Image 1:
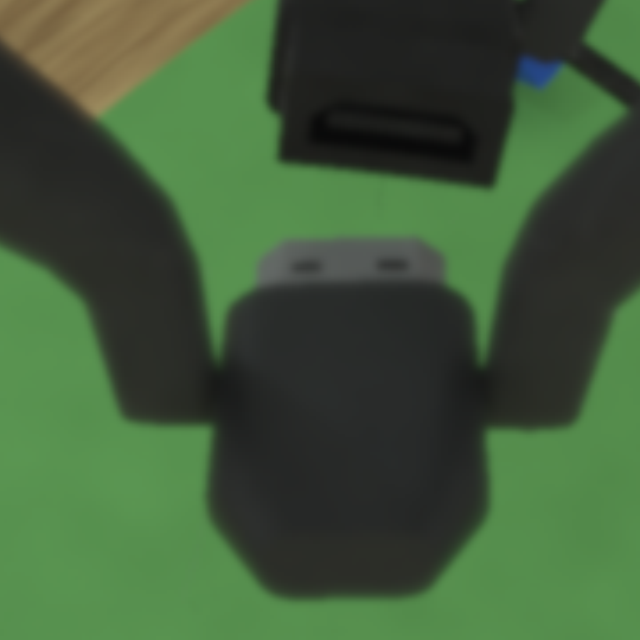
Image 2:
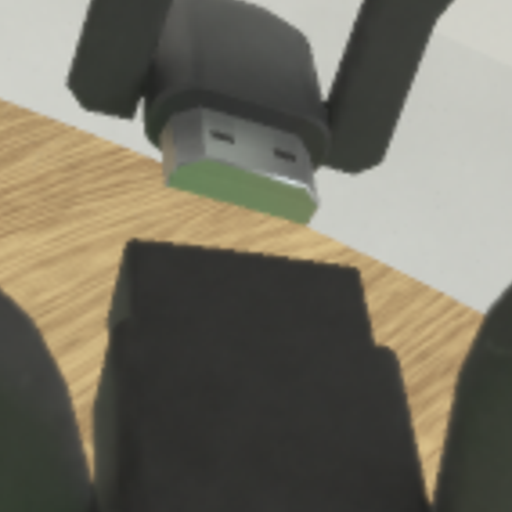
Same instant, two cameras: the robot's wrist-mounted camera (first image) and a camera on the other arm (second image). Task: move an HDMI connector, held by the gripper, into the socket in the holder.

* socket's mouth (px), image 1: (394, 130)
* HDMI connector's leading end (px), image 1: (351, 259)
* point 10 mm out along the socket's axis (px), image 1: (396, 188)
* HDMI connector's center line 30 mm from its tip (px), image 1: (347, 525)
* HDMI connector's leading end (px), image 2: (247, 189)
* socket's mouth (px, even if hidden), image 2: (232, 294)
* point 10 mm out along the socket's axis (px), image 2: (223, 223)
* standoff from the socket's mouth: 18.5 mm
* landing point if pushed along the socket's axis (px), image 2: (266, 315)
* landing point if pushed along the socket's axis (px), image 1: (352, 143)

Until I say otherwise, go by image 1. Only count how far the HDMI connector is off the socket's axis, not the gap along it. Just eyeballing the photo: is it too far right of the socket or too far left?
It's too far left.

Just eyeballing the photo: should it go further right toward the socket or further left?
It should go further right.

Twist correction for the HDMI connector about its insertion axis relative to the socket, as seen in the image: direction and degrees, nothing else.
clockwise 10°

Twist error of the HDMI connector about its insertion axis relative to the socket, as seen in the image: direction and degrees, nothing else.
counterclockwise 10°

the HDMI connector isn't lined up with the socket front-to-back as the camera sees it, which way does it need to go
forward, toward the camera

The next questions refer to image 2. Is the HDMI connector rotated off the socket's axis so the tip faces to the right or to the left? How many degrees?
0 degrees
